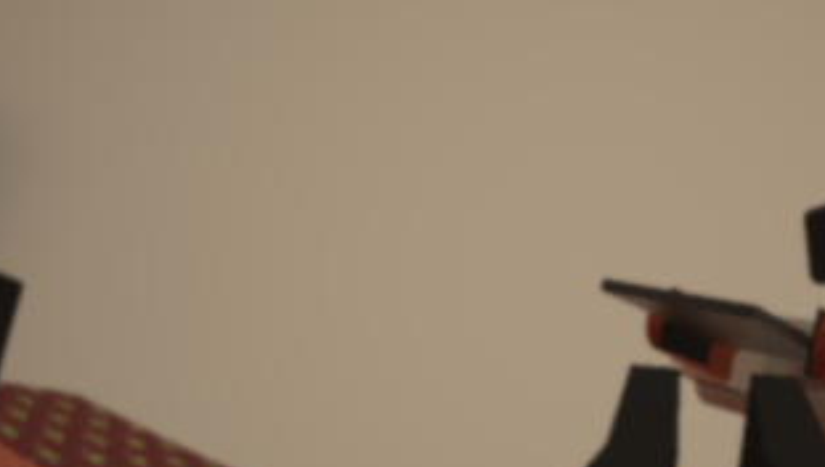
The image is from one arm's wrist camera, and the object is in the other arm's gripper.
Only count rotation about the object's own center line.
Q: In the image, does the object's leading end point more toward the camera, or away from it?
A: Toward
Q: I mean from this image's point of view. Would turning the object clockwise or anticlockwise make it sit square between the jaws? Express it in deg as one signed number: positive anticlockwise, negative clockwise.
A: +1.6
